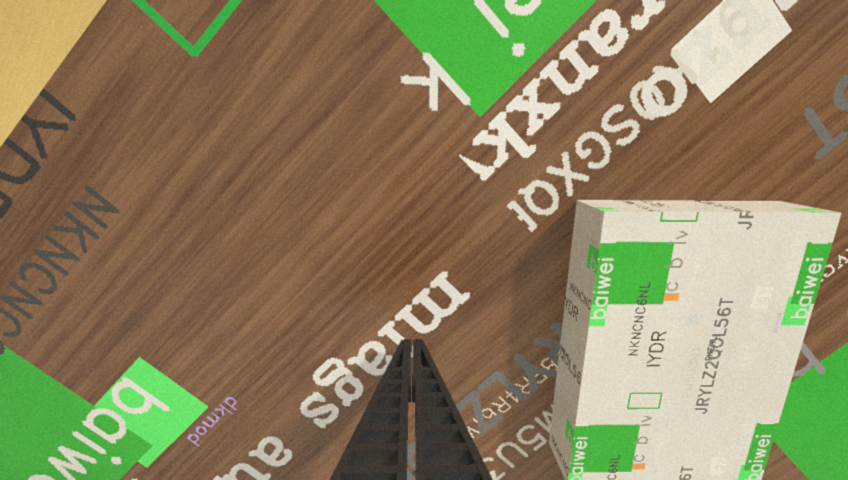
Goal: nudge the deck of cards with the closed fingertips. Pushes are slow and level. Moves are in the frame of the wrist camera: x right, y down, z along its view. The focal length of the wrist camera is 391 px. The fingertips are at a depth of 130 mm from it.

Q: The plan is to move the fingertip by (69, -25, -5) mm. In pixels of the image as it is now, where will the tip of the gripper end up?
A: (629, 271)

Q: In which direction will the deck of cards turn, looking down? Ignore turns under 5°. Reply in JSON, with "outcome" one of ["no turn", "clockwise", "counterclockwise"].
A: {"outcome": "clockwise"}

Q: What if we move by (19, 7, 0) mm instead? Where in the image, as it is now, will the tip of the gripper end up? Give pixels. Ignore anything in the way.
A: (469, 366)
